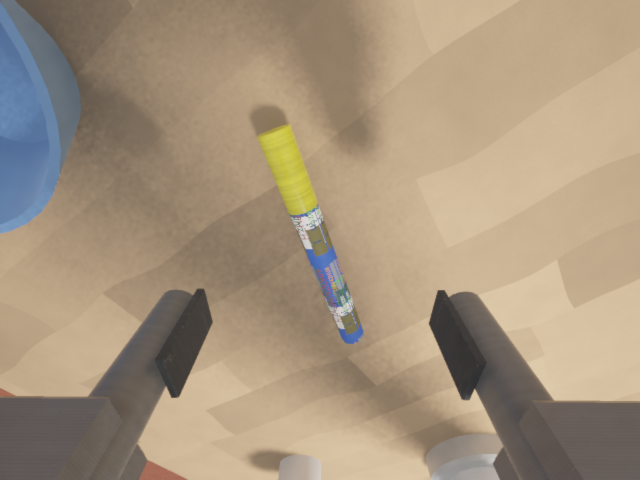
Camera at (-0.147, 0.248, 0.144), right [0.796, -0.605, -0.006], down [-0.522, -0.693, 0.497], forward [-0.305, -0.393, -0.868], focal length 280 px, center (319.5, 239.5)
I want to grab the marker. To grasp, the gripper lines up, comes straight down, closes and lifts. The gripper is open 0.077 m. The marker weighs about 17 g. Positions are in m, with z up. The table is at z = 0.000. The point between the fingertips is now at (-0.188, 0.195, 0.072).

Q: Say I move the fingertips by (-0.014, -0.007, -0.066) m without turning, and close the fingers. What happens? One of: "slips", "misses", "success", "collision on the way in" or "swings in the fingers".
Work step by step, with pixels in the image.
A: Open fingertips: (242, 241) and (376, 242)
Their height above the table: 0.005 m
Way in: clear.
The fingers overlap it by 0.011 m from their tips.
Width at the pads: 0.021 m
Once gripped, the pads press on it head-on.
Weight: about 17 g
Center of mass: (320, 252), 0.005 m horizontally from the middle of where it's gripped
The pads can hold that.
Answer: success
